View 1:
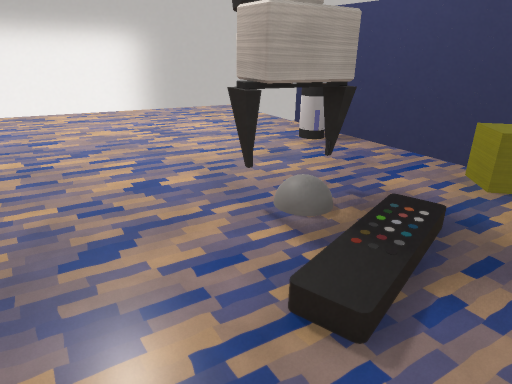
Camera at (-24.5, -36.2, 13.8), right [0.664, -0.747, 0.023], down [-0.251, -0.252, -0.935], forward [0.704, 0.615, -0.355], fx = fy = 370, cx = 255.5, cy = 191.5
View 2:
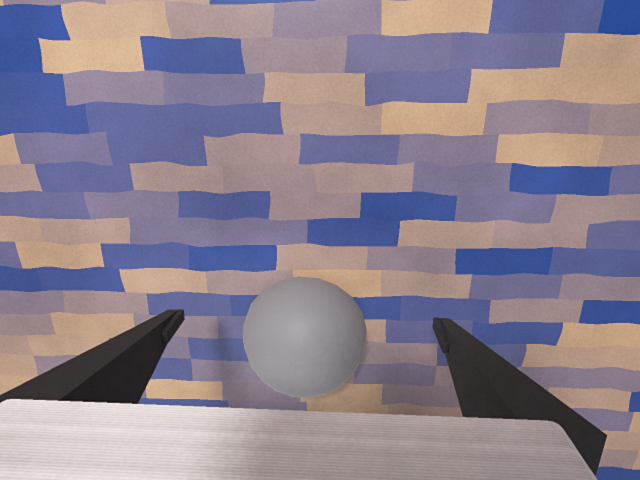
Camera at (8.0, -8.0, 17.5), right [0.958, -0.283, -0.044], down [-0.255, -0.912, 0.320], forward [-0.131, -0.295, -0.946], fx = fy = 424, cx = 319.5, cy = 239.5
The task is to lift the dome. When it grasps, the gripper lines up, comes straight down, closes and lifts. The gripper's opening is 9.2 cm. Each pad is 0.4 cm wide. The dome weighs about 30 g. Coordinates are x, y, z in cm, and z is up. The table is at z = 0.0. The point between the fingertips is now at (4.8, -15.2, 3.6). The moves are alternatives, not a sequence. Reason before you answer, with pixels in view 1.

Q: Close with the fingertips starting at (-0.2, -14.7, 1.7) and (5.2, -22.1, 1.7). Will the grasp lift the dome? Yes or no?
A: Open fingertips: (254, 189) and (354, 194)
Their height above the table: 1.7 cm
Way in: clear.
The fingers overlap it by 0.9 cm from their tips.
They meet a corner or a slope.
That's too steep for friction to hold.
Answer: No

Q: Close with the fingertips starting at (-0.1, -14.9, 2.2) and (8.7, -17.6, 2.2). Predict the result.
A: Open fingertips: (256, 184) and (330, 171)
Their height above the table: 2.2 cm
Way in: clear.
The fingers overlap it by 0.3 cm from their tips.
They meet a corner or a slope.
That's too steep for friction to hold.
Answer: It slips out as the fingers close.
